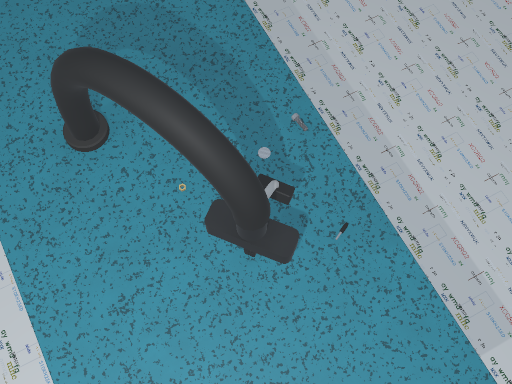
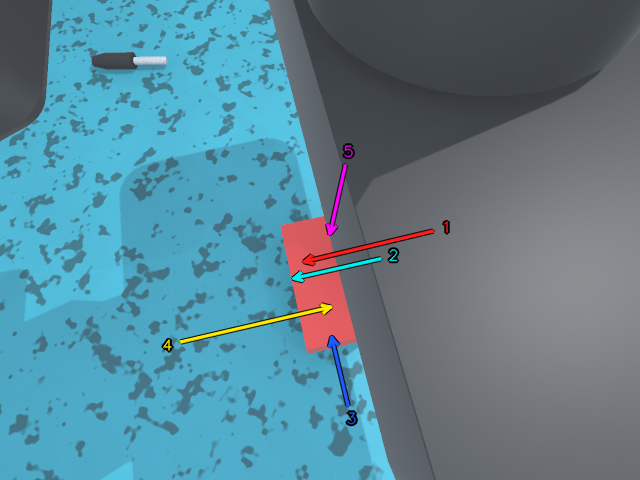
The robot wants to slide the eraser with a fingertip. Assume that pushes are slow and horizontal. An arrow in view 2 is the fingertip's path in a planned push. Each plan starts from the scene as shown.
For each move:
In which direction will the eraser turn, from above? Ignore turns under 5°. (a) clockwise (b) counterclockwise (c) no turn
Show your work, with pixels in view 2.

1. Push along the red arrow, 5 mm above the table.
Center of mass: (318, 282)
Path: (432, 231) to (304, 261)
Looking along the push, its line passes 11 mm right of the center of mass.
Pushing on the right turns it counterclockwise.
Answer: b

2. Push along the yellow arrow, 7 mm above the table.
Center of mass: (318, 282)
Path: (181, 341) to (330, 307)
Looking along the push, its line passes 12 mm right of the center of mass.
Pushing on the right turns it counterclockwise.
Answer: b
